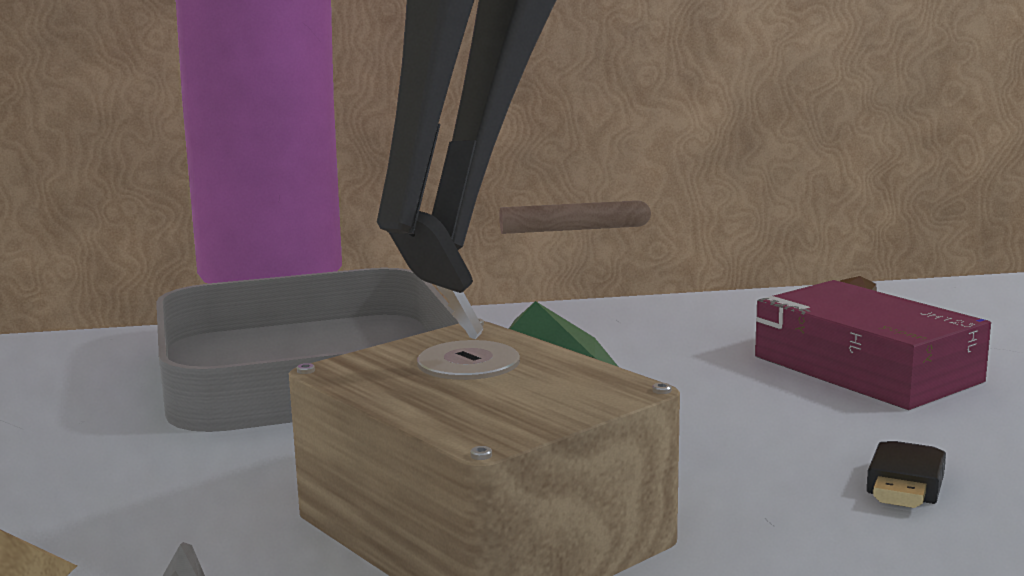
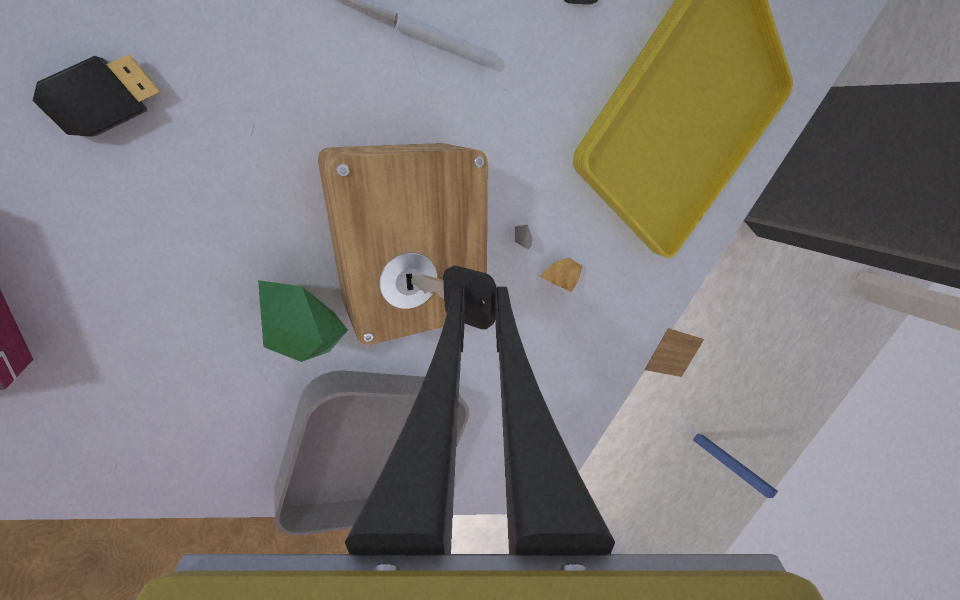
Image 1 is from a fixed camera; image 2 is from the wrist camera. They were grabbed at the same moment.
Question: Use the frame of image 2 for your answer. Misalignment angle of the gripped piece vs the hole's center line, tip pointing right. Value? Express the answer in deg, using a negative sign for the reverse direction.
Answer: -29
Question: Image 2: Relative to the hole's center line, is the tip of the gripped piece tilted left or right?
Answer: Left
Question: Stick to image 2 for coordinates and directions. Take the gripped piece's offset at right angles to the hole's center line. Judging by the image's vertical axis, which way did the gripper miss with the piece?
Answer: Up
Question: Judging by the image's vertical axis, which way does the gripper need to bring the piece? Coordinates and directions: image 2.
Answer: Down
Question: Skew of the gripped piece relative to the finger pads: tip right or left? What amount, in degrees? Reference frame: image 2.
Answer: Left, 56°
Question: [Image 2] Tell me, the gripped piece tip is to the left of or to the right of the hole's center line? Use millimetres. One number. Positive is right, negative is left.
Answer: -0.1
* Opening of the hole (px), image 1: [468, 356]
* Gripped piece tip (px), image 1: [475, 335]
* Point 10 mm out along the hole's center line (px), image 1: [467, 323]
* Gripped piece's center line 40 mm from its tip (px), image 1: [416, 230]
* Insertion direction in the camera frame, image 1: [0.02, 0.96, 0.28]
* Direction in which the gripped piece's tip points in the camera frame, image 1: [0.39, 0.74, 0.54]
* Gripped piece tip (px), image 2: [413, 280]
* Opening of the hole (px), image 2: [409, 282]
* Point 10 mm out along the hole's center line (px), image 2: [415, 289]
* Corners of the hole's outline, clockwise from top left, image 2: [405, 274], [412, 273], [413, 289], [407, 290]
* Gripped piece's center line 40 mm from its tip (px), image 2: [481, 301]
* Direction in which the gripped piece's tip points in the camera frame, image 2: [-0.83, -0.25, 0.51]
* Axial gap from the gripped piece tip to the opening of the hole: 7.3 mm
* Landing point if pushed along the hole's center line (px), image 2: [408, 275]
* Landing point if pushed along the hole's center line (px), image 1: [476, 358]
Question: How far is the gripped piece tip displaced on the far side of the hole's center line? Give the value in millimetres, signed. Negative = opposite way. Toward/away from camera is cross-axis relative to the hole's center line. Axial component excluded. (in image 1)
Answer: -2.7
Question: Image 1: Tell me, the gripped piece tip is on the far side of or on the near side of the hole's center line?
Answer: Near side
